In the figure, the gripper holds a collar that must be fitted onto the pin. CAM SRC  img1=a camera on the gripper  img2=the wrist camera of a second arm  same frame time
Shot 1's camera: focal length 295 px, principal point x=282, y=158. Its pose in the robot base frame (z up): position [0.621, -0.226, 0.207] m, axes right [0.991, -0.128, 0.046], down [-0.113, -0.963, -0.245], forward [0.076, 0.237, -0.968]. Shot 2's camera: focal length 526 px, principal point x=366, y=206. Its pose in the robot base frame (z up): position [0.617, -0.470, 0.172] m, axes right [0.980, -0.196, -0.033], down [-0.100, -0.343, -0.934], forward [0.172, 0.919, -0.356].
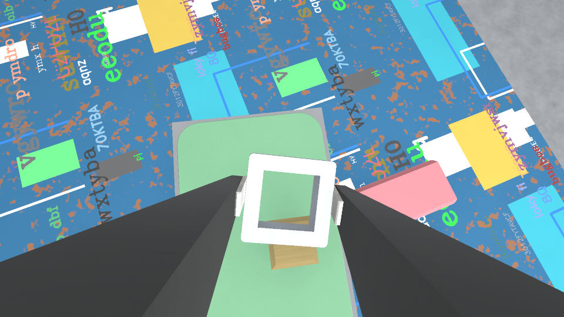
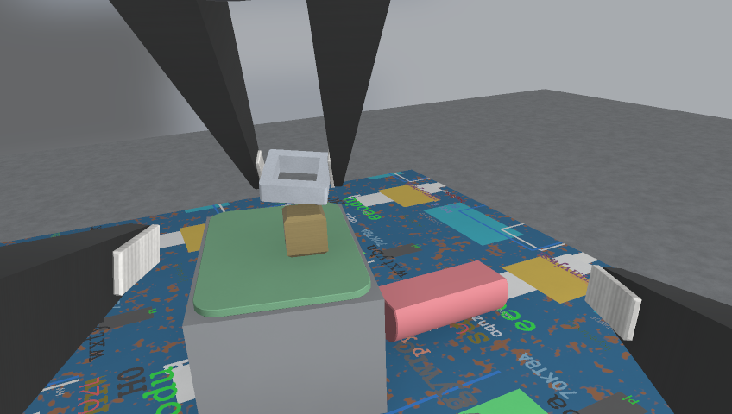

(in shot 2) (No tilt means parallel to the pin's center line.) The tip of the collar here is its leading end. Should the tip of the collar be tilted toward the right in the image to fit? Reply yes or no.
yes
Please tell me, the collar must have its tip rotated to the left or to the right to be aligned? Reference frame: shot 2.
To the right.
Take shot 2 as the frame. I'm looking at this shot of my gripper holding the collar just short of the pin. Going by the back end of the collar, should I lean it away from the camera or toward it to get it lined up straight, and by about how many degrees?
Away from the camera, 16.9°
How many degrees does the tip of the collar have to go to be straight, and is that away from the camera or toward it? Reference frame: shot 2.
16.9°, toward the camera
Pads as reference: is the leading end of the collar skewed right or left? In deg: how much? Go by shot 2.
left, 5.4 degrees
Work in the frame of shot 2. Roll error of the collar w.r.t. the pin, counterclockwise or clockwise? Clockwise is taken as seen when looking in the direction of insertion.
clockwise
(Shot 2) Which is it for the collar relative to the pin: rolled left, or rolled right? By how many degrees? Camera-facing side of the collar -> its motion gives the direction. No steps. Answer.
left, 12.2 degrees
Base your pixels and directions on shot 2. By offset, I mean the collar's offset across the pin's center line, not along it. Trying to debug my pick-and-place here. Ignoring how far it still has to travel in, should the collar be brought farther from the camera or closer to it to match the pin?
Closer
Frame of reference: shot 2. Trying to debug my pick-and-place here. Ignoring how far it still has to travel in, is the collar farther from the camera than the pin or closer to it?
Farther
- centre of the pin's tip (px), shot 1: x=292, y=242
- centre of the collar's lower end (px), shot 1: x=285, y=196
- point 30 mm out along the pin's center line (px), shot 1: x=300, y=245
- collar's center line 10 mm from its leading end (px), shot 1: x=289, y=201
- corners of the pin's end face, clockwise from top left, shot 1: x=271, y=225, x=308, y=220, x=314, y=259, x=275, y=264
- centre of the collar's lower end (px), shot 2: x=297, y=184
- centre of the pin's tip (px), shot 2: x=303, y=209
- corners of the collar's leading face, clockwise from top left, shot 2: x=270, y=165, x=331, y=169, x=326, y=205, x=259, y=201
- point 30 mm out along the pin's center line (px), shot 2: x=298, y=149
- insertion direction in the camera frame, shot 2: [0.03, 0.93, 0.36]
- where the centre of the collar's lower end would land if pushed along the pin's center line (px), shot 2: x=298, y=197
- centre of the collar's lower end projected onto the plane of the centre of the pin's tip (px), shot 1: x=284, y=198
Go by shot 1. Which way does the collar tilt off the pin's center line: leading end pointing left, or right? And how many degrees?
left, 4.0 degrees
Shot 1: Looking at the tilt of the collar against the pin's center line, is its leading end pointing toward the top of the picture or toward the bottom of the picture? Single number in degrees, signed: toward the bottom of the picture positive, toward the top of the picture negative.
-16.6
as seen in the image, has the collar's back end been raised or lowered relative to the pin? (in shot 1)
it's been lowered.
